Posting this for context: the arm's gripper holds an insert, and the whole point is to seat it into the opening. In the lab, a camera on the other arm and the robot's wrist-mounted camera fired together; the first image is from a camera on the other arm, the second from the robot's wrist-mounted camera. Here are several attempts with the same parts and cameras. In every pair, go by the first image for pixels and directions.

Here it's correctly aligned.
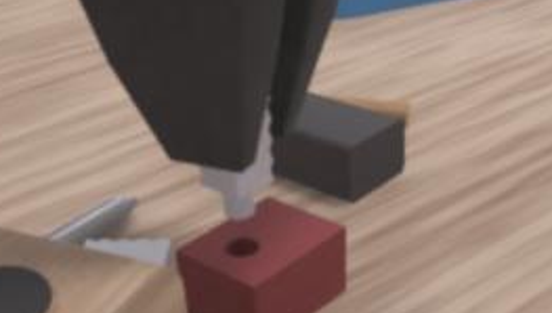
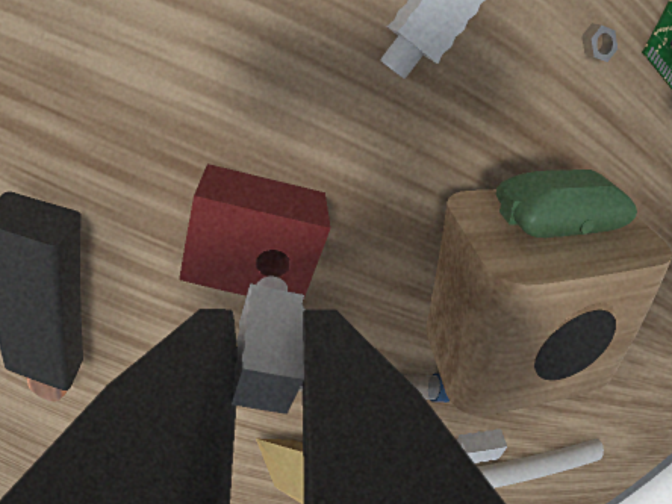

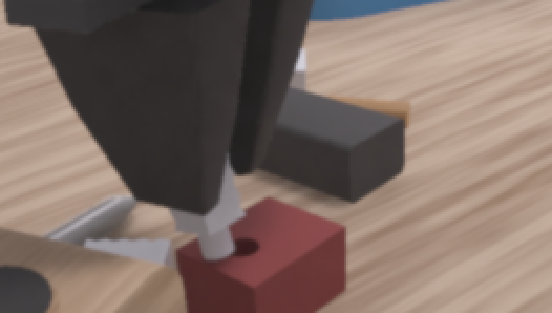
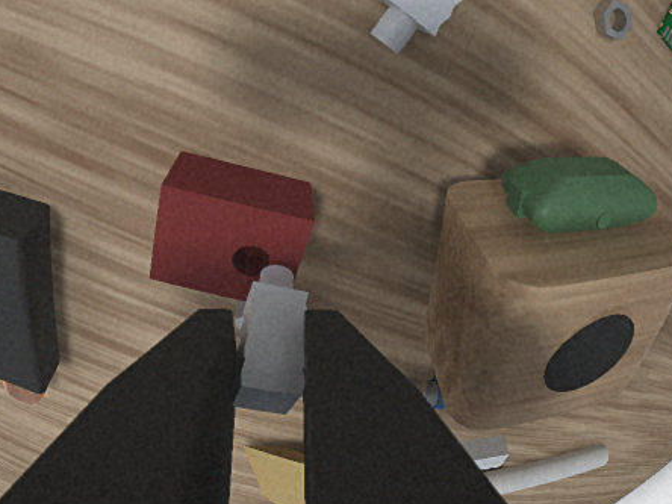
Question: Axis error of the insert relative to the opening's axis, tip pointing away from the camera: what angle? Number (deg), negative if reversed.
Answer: -10
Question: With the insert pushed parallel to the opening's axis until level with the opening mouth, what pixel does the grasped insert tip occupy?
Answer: [219, 256]
